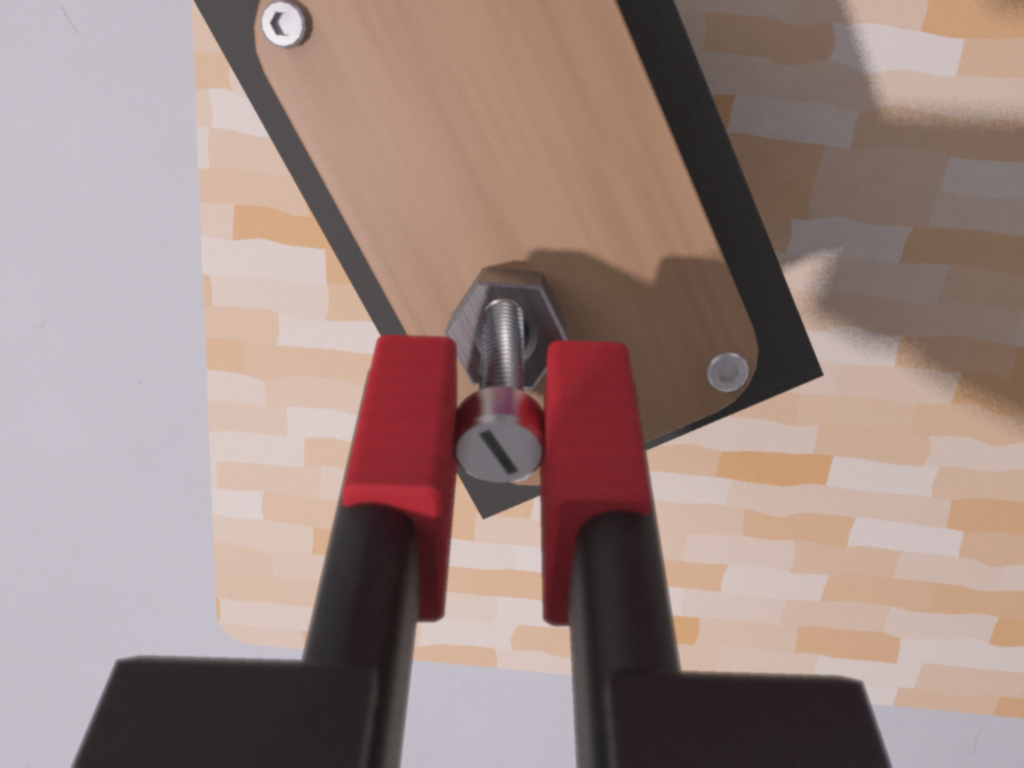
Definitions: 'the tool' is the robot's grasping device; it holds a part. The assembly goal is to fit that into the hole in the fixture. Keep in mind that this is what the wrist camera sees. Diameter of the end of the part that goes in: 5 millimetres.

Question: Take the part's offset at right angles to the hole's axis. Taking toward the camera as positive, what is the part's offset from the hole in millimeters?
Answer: 3.3 mm

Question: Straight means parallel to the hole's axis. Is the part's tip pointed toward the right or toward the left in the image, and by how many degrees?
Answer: Toward the left, 6°

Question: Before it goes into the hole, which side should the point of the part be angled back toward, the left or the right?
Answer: It should be angled back toward the right.

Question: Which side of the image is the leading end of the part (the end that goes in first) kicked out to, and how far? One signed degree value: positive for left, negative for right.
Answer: 6°

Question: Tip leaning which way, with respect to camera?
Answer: Toward the camera.

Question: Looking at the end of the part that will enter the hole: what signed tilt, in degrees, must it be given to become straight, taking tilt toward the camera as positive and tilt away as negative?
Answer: -20°

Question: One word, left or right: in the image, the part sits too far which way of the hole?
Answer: left

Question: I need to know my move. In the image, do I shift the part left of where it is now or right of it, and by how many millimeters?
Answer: Right of it, 0.8 mm

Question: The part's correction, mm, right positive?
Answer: 0.8 mm
